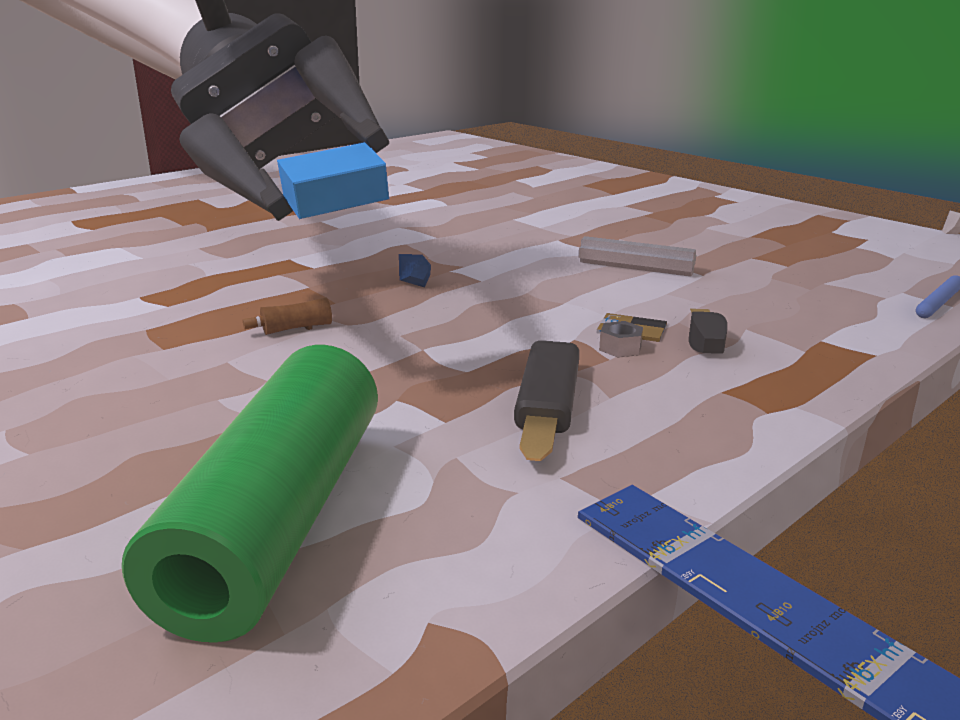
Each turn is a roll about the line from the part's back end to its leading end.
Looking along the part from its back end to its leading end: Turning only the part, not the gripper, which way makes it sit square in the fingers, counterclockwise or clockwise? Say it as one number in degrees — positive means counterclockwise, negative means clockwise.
-24
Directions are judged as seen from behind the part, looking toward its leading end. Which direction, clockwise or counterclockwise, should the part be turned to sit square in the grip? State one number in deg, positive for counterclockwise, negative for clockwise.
-24
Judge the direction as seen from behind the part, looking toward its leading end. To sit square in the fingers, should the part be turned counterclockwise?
no
